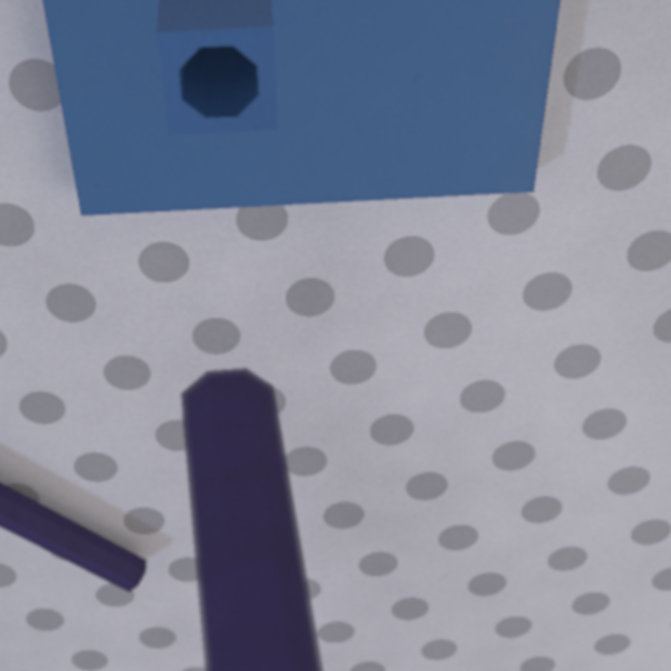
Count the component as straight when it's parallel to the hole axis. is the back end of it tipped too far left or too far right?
right
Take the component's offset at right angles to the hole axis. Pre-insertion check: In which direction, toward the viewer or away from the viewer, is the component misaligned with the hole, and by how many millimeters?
Away from the viewer, 5.6 mm
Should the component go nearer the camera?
Yes
